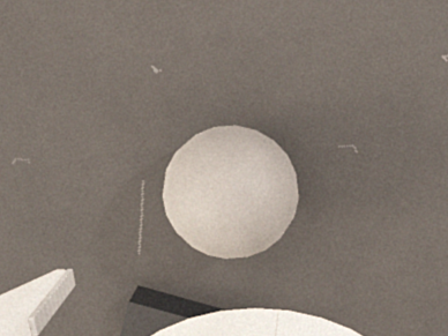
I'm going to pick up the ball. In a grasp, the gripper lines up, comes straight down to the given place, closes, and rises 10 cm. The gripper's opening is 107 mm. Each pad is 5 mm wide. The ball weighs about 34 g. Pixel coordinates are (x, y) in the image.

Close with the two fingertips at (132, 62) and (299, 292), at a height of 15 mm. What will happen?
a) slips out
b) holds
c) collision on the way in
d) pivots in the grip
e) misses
b
